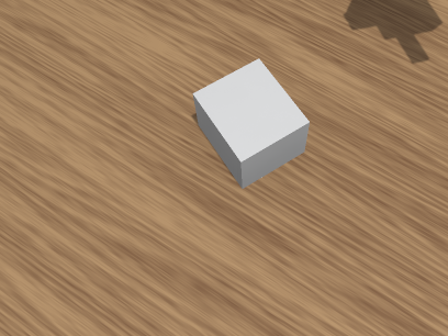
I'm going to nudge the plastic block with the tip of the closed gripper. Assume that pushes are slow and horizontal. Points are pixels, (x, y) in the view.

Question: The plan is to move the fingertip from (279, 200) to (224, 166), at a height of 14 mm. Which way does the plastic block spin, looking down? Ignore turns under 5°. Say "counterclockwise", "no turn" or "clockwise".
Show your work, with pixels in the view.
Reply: In the view, it goes mostly left.
The center of mass is at (250, 123). Projected to the push's height, it's at (250, 129).
The push's line passes below the center of mass.
Pushing left, below the center of mass, turns it clockwise.
Answer: clockwise
